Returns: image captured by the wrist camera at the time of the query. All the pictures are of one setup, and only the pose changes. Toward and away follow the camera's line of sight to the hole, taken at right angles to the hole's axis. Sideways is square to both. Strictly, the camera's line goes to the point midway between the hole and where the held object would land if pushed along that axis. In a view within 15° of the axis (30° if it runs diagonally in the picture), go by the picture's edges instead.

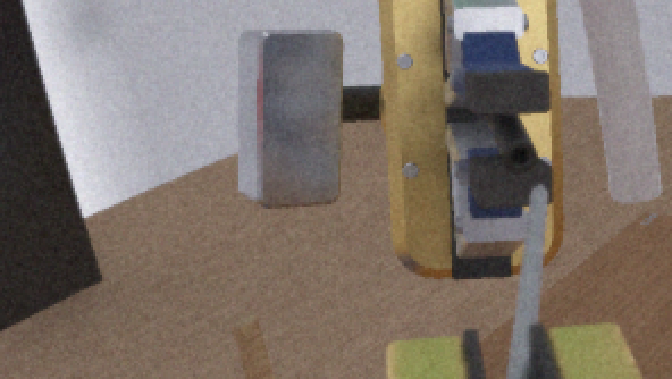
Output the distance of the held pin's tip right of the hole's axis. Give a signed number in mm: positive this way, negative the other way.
1.4
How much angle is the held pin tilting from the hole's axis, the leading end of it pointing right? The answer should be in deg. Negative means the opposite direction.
11
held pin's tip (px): [540, 185]

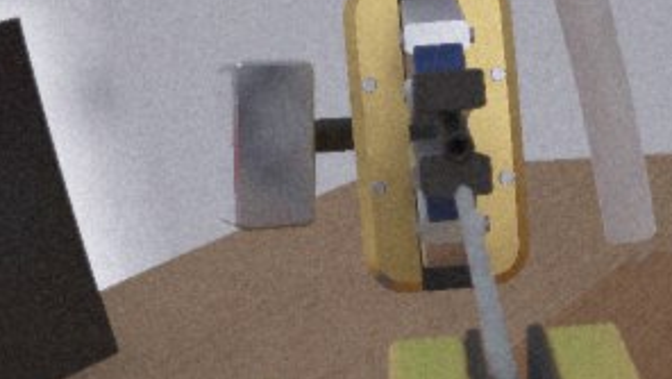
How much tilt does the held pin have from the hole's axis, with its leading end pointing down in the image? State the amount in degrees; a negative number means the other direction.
-5
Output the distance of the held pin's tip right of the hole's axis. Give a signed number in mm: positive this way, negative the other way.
-1.7
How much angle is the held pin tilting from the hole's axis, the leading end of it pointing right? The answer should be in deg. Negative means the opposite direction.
0
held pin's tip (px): [461, 185]

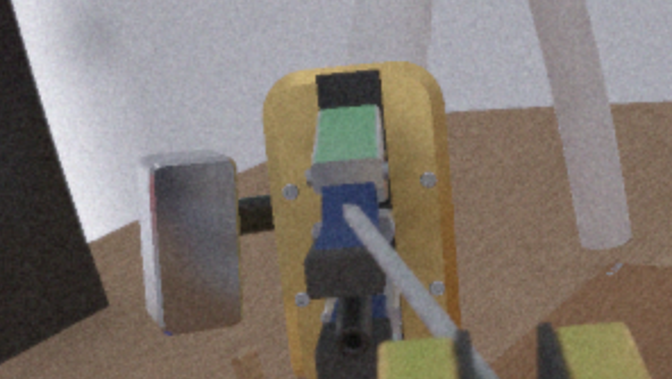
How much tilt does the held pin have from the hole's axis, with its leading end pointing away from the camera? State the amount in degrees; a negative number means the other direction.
3
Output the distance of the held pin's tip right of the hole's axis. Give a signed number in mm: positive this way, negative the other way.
-3.3
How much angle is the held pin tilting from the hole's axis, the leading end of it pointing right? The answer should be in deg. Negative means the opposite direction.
-17
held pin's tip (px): [345, 205]

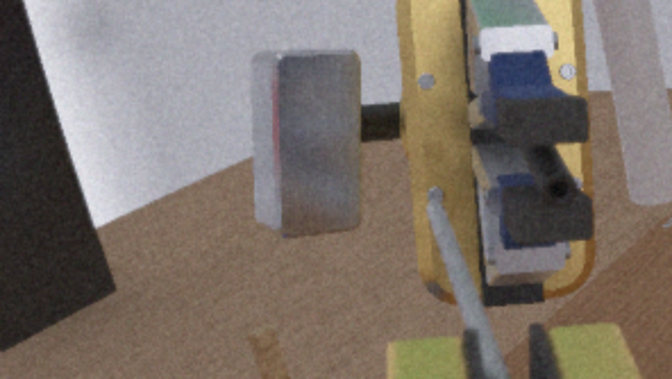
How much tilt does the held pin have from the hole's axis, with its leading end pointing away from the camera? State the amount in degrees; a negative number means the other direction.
1
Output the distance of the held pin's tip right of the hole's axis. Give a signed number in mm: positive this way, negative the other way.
-24.2
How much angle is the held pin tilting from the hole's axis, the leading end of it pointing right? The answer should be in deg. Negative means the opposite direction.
-5
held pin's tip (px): [431, 200]

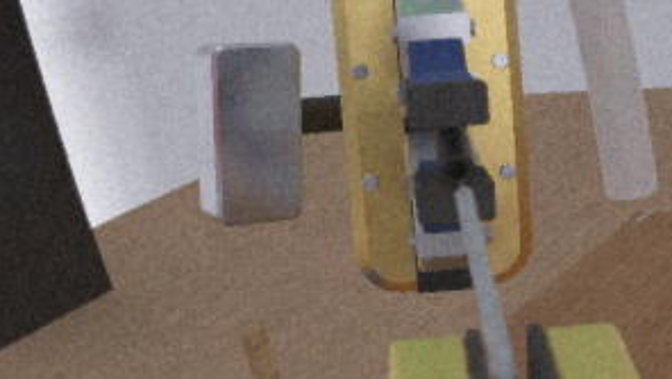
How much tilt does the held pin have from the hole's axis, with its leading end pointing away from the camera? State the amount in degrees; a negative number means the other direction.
0
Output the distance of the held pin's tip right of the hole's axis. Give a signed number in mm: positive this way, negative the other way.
0.0
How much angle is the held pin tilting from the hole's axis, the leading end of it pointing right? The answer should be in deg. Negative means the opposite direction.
0
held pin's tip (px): [461, 185]

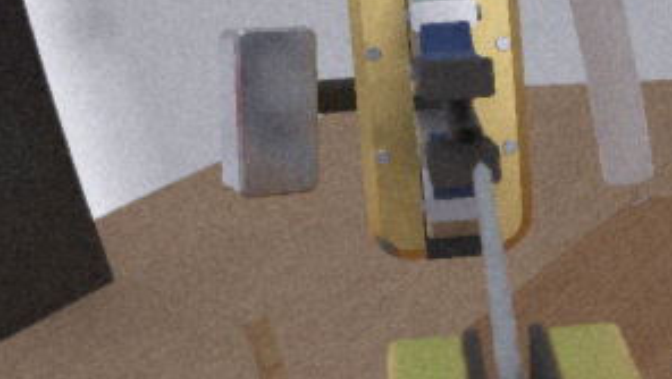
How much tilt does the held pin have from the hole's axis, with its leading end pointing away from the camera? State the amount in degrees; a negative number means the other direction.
-3
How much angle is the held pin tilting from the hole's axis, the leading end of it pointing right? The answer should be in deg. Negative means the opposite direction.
3
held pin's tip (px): [480, 163]

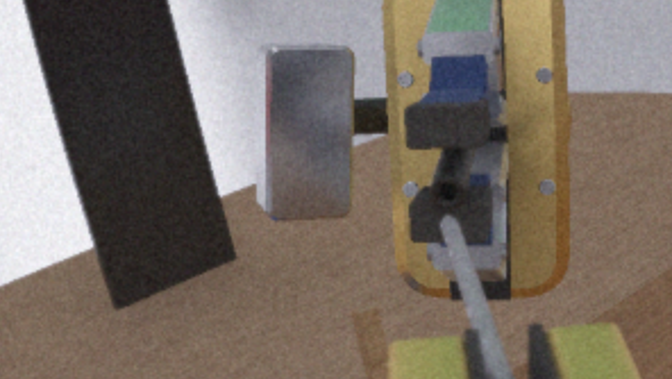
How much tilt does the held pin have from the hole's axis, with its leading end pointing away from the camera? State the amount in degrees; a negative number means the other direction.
9
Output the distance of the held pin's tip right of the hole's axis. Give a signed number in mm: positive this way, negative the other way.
0.9
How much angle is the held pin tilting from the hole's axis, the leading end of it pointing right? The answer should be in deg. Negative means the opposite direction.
-10
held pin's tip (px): [446, 216]

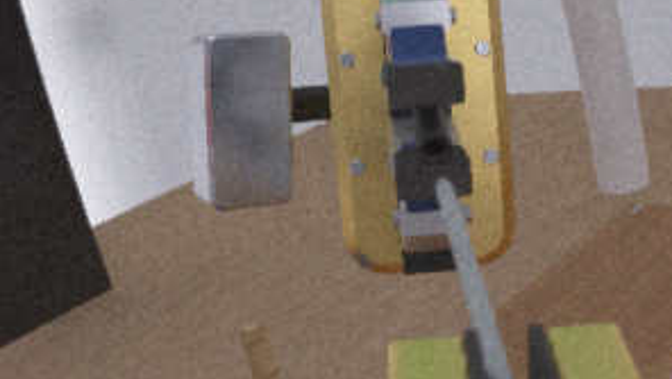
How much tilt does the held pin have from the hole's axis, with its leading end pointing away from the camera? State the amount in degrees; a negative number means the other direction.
-2
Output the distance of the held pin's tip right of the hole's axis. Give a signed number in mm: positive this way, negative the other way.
0.2
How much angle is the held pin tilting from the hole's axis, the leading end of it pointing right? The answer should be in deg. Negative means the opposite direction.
-3
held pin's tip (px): [441, 178]
